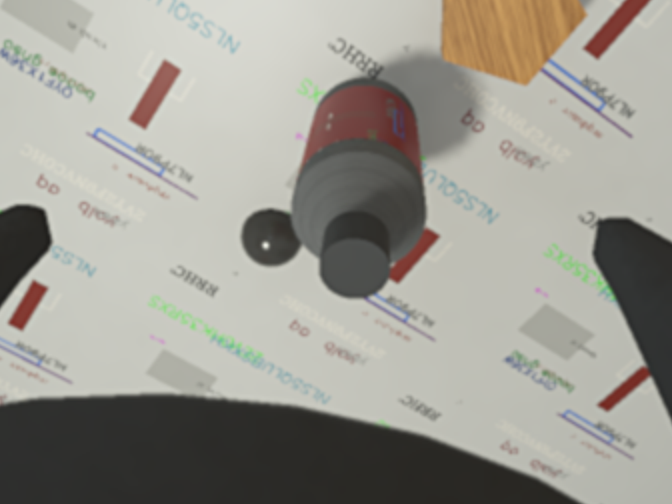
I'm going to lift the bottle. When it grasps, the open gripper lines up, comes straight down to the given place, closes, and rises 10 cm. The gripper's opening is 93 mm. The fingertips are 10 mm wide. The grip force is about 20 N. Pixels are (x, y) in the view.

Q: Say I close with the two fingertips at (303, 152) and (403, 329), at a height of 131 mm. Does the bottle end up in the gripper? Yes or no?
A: Yes
